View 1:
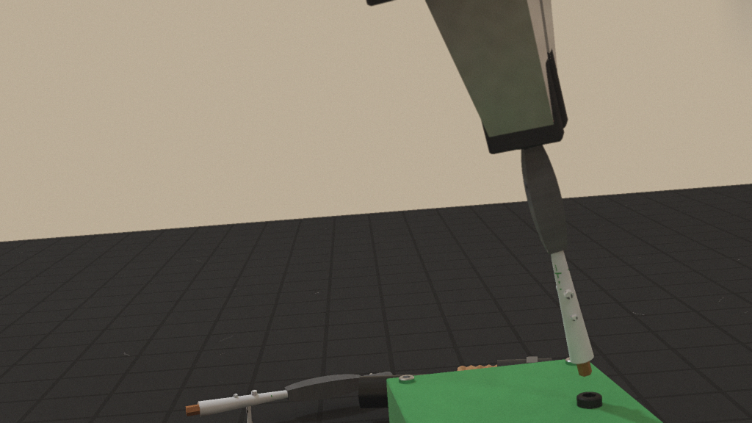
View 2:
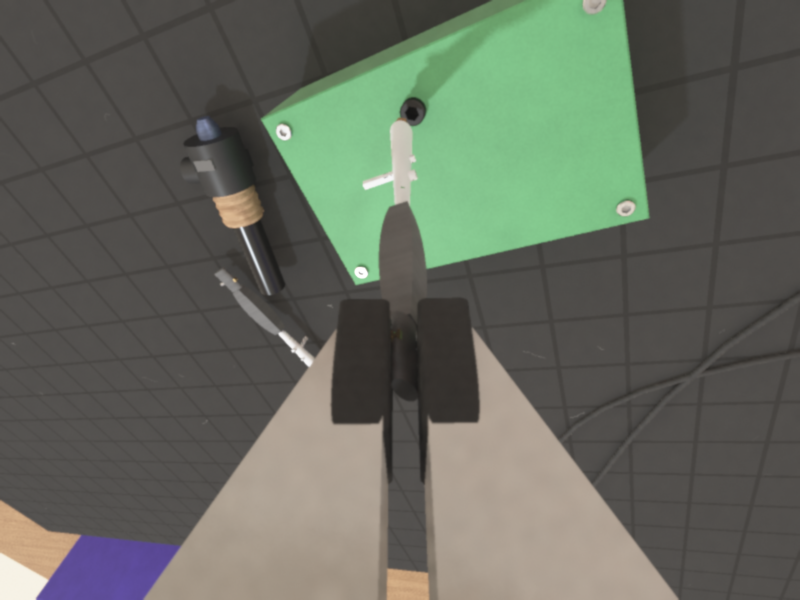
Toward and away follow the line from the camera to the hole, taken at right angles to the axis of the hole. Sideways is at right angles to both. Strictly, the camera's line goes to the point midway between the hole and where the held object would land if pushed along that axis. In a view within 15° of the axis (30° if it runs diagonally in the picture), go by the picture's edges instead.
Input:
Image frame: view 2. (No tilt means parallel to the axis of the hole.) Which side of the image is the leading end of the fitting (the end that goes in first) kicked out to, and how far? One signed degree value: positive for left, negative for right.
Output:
15°

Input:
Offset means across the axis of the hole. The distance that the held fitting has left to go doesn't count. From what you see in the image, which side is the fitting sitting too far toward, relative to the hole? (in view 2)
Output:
The left

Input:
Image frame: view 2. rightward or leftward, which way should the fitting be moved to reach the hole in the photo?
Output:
rightward

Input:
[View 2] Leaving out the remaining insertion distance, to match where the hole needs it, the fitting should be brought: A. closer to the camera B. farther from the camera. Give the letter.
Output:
A

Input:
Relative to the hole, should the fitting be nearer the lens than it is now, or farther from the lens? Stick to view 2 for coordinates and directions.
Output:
Nearer

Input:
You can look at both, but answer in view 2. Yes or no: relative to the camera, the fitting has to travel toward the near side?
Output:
Yes
